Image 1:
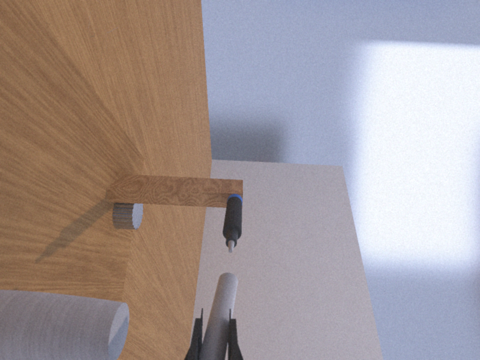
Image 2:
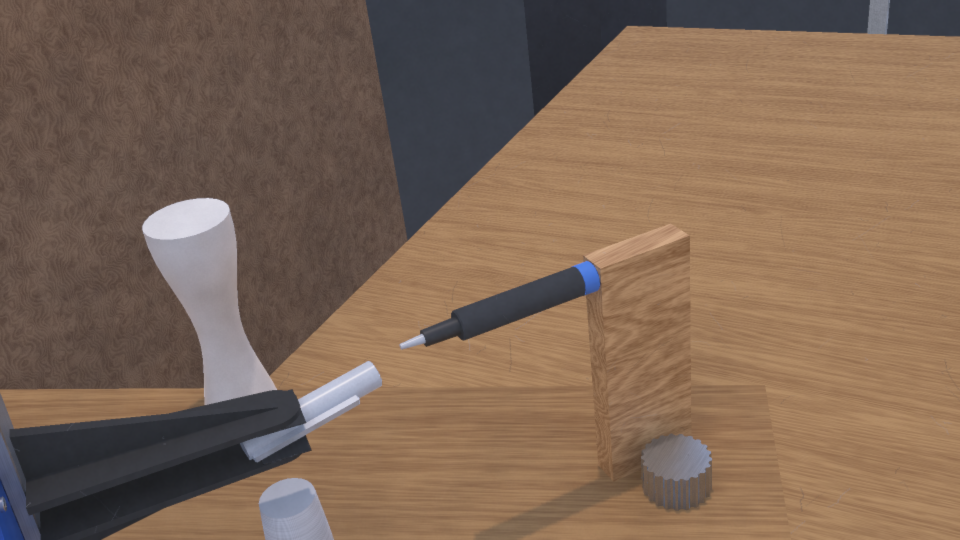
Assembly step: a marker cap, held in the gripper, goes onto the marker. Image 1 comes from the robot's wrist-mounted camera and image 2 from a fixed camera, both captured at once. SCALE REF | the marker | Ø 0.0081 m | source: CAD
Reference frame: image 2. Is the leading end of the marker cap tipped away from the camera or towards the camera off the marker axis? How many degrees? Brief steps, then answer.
If it were straight, the marker cap would be seen about 79° from end-on
It's seen about 76° from end-on
Its rear end leans 79 - 76 = 3° towards the camera, so its leading end points away from the camera
Answer: 3 degrees away
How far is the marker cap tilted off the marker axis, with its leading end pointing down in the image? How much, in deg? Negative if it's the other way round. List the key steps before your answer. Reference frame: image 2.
Leading end at (375,373)
50 mm back along its center line: (260,437)
If it were straight, that would be at (252,419)
The difference has a component of 19.3 px down in the image
At about 2.67 px/mm, that's 19.3 / 2.67 = 7.2 mm
Its rear end leans asin(7.2 / 50) = 8° that way, so its leading end points up in the image
Answer: -8
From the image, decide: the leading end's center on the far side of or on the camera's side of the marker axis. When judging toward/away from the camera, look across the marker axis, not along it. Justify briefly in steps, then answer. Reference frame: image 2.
Image 2: leading end at (375,373), marker at (400,346)
Image 1: leading end at (228,280), marker at (230,250)
Let g be the gap along the axis, d the offset away from image 2's camera, and s the offset downward in image 2
s ≈ 6.3 mm
In image 2 it looks 12.8 mm out along the axis: 0.97 g + 0.23 d = 12.8
In image 1 it looks 16.4 mm out along the axis: 0.48 g - 0.69 d + 0.54 s = 16.4
Solving: g = 15.2 mm, d = -8.3 mm
Answer: Camera's side
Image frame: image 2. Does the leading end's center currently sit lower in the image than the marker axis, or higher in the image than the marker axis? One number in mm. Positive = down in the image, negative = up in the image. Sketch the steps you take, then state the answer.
Leading end at (375,373), marker at (400,346)
Gap along the axis ≈ 15.1 mm
Pushed straight on, it lands at (410,359)
Its miss has a component of 15.6 px down in the image
Scale that way ≈ 2.49 px/mm
Offset = 15.6 / 2.49 = 6.3 mm
Answer: 6.3
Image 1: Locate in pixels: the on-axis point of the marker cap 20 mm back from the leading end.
(222,306)
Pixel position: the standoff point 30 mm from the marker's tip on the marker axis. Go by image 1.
(228,279)
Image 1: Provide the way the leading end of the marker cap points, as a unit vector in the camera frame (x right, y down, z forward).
[0.11, -0.37, 0.92]
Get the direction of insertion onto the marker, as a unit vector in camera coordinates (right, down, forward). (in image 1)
[0.02, -0.26, 0.96]
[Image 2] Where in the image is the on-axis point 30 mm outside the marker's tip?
(331,372)
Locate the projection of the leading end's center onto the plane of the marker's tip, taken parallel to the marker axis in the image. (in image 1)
(229,265)
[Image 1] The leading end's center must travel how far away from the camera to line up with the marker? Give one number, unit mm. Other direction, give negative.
-10.4
